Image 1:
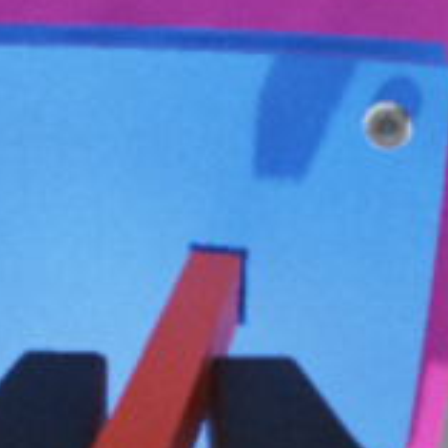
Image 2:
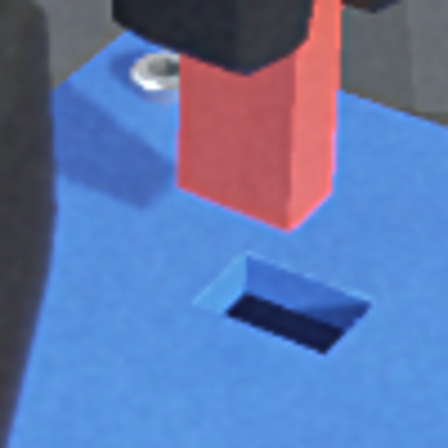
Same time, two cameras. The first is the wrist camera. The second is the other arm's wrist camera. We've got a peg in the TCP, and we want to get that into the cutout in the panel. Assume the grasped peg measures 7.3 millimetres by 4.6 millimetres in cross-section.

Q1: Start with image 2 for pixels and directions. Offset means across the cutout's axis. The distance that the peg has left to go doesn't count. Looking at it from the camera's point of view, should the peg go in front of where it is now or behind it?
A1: front

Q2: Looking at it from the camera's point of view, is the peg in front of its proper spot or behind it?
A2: behind

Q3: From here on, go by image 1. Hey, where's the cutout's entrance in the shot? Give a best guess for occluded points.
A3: (217, 284)

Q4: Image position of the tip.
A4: (213, 290)

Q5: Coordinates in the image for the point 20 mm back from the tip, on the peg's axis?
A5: (161, 418)

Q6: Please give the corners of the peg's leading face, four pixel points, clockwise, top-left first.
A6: (190, 251), (240, 257), (236, 328), (187, 322)

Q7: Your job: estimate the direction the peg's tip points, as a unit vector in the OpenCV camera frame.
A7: [0.30, -0.43, 0.85]

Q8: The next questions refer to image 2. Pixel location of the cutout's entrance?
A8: (284, 301)

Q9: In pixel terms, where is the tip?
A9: (254, 190)

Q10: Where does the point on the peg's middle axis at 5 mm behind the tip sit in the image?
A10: (257, 115)

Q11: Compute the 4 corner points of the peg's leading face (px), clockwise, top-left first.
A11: (176, 187), (221, 148), (331, 192), (288, 232)

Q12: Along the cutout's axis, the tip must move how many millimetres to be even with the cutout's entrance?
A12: 6 mm

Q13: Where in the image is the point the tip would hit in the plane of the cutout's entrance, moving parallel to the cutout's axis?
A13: (250, 280)

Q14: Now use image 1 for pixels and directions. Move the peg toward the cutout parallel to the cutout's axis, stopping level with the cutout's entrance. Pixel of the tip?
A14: (224, 261)
